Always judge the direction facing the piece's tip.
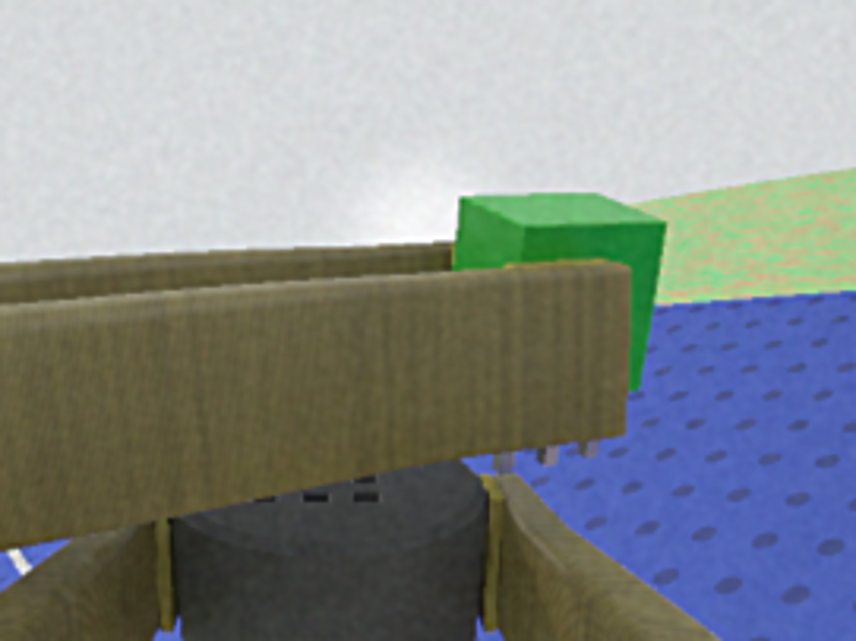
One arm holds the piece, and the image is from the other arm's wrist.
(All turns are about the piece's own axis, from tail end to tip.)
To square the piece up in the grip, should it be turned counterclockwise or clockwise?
Counterclockwise

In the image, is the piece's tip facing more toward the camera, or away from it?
Away

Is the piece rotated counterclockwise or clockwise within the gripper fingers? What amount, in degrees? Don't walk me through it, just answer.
Clockwise, 12°
